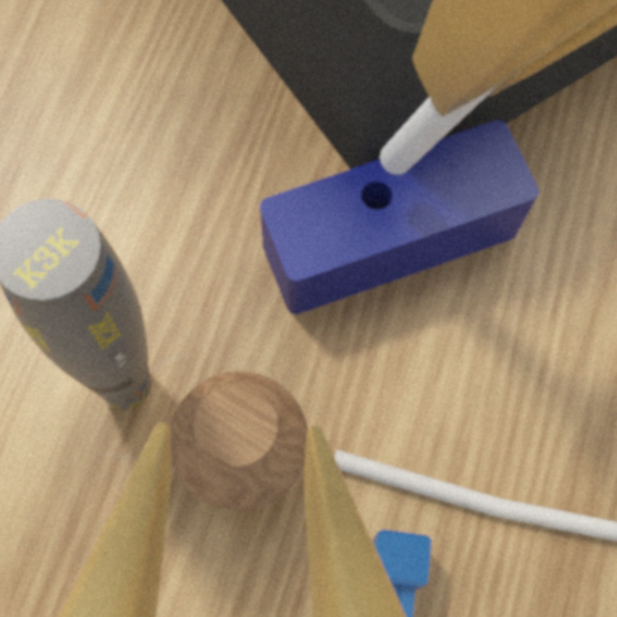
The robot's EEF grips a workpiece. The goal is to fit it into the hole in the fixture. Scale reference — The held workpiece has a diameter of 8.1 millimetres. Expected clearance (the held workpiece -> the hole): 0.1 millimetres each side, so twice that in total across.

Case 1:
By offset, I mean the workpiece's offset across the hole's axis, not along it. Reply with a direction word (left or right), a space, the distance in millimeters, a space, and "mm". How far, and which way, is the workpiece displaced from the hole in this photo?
right 3 mm

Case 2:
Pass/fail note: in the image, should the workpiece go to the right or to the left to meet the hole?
To the left

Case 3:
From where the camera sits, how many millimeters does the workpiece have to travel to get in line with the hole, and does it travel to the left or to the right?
3 mm, to the left

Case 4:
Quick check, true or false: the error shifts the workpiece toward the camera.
False

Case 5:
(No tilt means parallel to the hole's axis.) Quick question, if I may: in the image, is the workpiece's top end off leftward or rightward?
It is off 13° rightward.

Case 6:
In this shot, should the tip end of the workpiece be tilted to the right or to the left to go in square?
It should be tilted to the right.

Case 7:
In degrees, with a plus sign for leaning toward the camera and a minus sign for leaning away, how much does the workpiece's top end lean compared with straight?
+9°
